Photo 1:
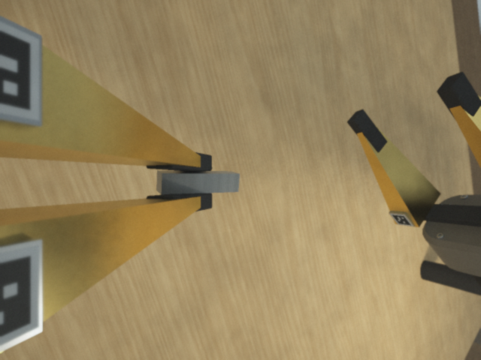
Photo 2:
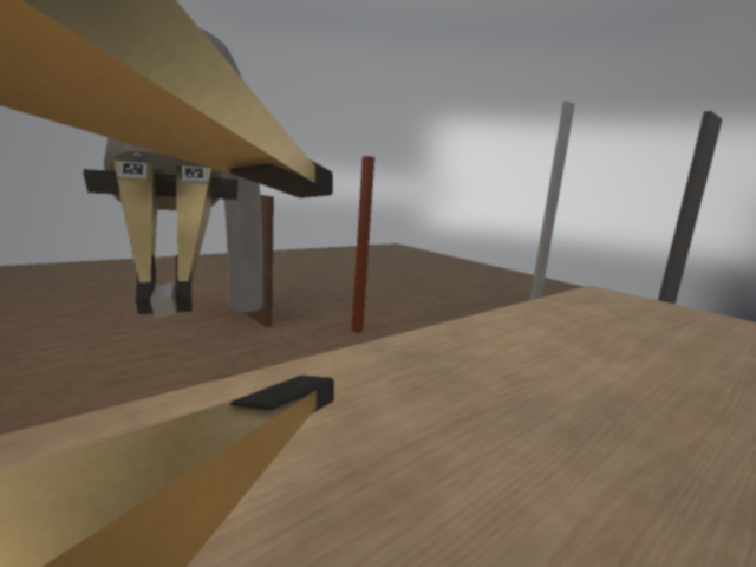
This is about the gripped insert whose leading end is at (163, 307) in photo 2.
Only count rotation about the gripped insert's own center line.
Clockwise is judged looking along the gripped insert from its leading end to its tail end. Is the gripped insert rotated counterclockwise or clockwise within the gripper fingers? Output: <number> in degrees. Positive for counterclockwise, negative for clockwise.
+10

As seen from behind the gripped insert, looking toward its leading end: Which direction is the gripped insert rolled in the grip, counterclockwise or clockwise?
clockwise
